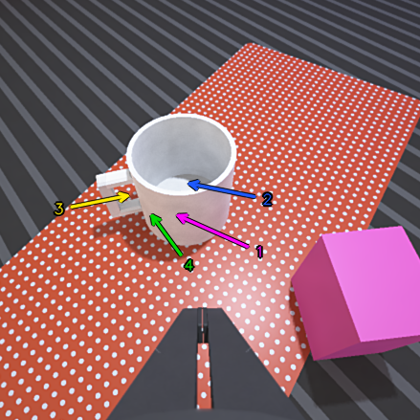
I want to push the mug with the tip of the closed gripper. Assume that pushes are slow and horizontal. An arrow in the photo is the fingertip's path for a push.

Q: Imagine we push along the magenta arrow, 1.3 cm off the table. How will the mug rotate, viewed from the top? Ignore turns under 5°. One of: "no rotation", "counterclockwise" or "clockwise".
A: clockwise
